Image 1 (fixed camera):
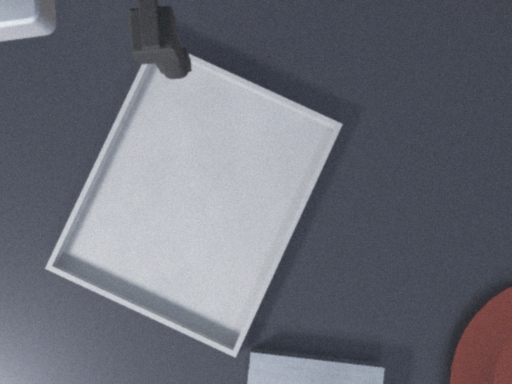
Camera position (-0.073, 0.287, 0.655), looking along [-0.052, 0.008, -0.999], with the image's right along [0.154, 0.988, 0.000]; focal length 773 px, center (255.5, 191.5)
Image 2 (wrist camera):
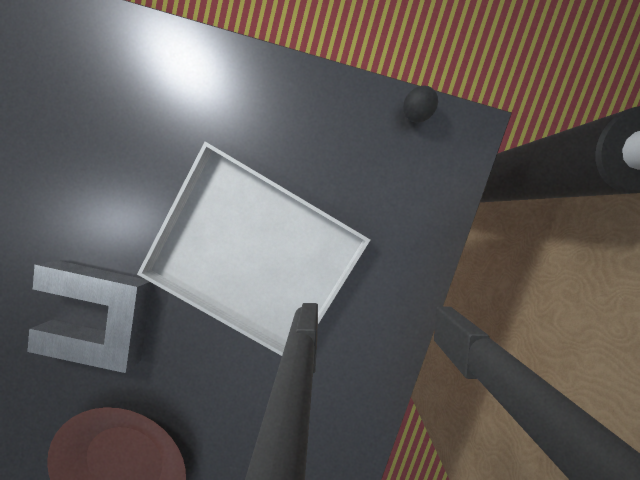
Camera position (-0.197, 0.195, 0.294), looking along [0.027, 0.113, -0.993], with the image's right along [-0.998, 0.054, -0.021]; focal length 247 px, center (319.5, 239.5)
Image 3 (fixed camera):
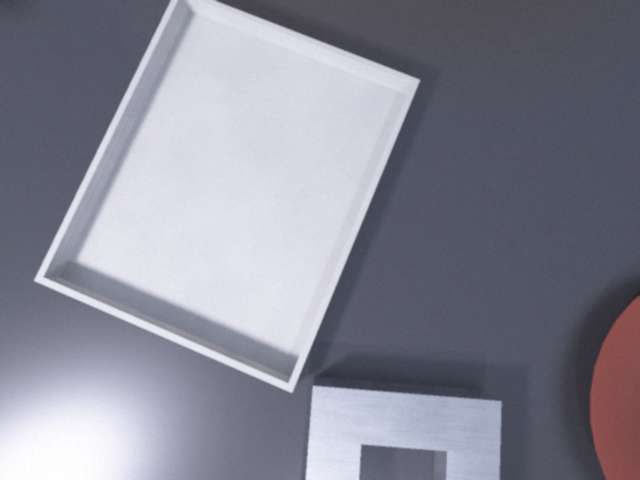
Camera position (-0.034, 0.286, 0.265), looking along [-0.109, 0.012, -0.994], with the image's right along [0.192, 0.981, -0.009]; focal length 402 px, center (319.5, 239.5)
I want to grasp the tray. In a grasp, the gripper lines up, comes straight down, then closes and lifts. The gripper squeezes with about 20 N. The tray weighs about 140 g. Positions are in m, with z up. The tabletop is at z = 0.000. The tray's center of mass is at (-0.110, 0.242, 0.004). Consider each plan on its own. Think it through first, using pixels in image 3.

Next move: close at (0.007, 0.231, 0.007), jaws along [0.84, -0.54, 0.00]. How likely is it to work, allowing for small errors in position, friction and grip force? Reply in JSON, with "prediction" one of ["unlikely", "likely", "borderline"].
Open fingertips: (229, 414) and (269, 318)
Their height above the table: 0.007 m
Way in: clear.
The fingers overlap it by 0.012 m from their tips.
Width at the pads: 0.003 m
Once gripped, the pads press on it head-on.
Weight: about 140 g
Center of mass: (236, 183), 0.118 m horizontally from the middle of where it's gripped
The pads can hold that.
Answer: {"prediction": "likely"}

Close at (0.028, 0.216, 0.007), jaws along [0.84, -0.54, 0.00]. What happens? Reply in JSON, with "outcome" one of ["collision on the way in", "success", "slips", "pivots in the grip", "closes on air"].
Open fingertips: (212, 454) and (252, 356)
Their height above the table: 0.007 m
Way in: clear.
The fingers overlap it by 0.012 m from their tips.
Width at the pads: 0.004 m
Once gripped, the pads press on it head-on.
Weight: about 140 g
Center of mass: (236, 183), 0.117 m horizontally from the middle of where it's gripped
The pads can hold that.
Answer: {"outcome": "success"}

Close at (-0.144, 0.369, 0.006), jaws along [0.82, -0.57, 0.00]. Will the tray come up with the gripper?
Open fingertips: (394, 140) and (429, 58)
Their height above the table: 0.006 m
Way in: a finger hits the tray at (387, 142).
Answer: No.
